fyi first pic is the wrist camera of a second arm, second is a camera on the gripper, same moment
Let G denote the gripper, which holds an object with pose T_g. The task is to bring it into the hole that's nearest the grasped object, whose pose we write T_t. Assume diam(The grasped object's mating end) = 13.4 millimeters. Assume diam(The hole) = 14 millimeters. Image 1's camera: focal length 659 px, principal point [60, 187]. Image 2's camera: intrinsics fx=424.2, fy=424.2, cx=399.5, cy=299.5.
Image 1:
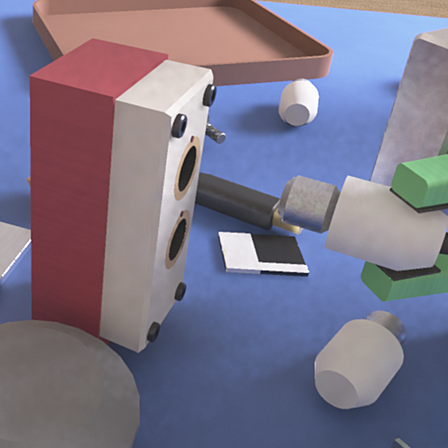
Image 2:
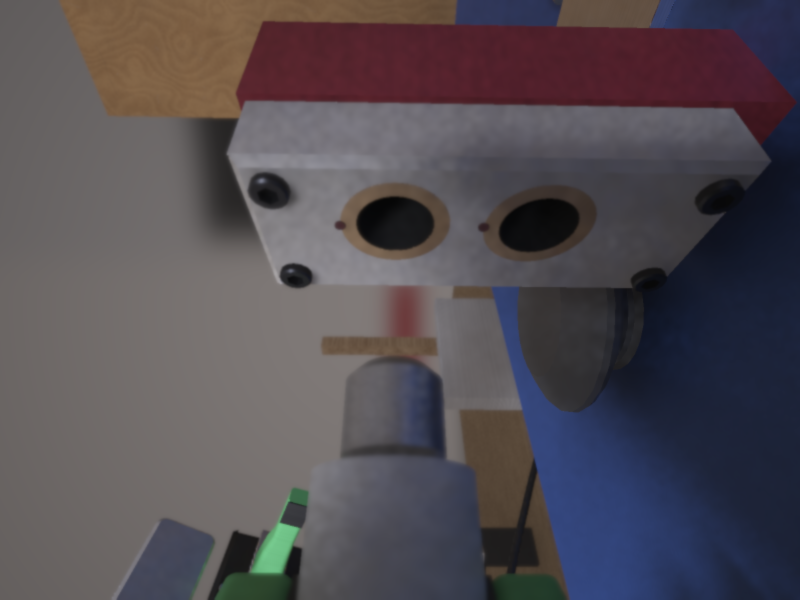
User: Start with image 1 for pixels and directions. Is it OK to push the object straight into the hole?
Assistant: Yes. It's lined up and straight, so guide it straight in.
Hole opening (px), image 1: [187, 168]
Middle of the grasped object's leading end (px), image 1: [283, 196]
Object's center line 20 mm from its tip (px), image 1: [360, 219]
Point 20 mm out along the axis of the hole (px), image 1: [254, 188]
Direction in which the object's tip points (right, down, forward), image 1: [-0.86, -0.28, 0.42]
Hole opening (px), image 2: [395, 225]
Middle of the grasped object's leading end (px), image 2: [394, 370]
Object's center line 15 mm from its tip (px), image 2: [393, 483]
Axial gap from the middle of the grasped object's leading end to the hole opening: 28.0 mm
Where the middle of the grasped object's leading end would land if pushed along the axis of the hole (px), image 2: [396, 225]
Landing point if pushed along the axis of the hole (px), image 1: [187, 169]
